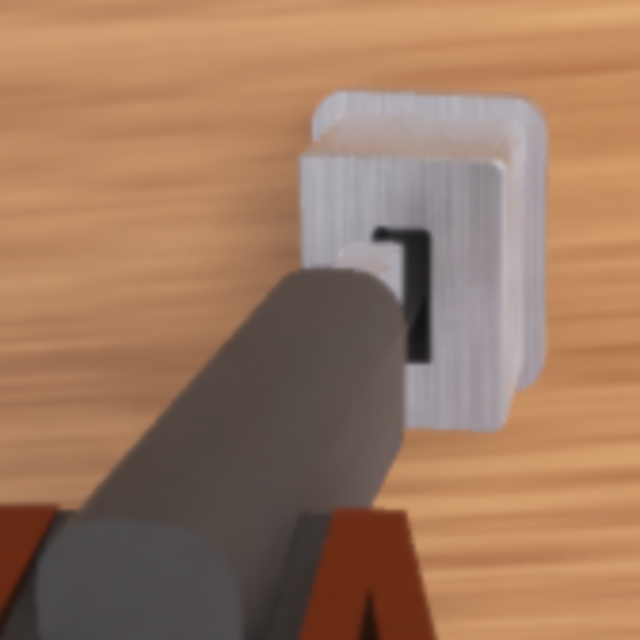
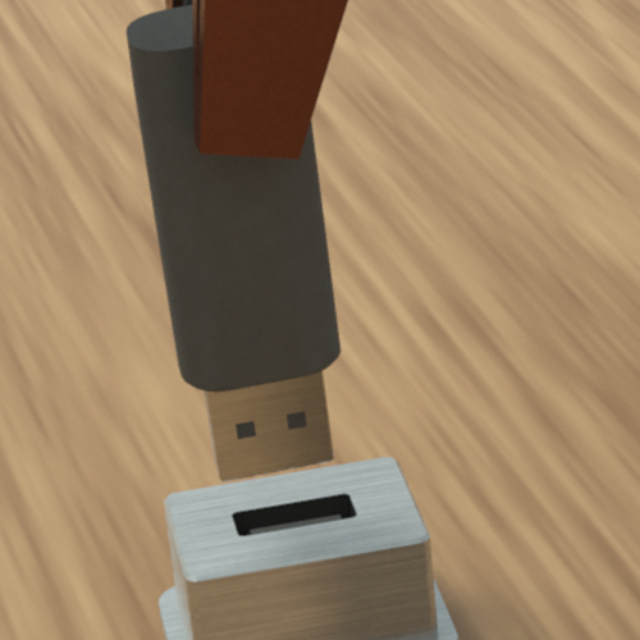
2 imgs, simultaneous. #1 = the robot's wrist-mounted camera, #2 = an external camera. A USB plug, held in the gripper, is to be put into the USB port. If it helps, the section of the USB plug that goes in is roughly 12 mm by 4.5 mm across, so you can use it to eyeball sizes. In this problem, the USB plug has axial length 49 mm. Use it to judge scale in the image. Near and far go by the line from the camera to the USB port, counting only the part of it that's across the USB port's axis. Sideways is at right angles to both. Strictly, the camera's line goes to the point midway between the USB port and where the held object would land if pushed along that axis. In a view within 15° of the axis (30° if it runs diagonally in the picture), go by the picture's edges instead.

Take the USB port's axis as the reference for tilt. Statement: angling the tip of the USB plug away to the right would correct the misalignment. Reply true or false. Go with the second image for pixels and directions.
false
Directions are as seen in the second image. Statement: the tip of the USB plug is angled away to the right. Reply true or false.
true
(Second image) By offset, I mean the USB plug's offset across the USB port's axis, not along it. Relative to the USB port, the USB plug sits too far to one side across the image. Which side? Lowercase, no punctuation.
left
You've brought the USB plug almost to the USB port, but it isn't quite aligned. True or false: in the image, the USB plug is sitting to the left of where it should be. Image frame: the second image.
True
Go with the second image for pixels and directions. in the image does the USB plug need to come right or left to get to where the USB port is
right
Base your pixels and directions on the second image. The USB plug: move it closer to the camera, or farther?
Farther
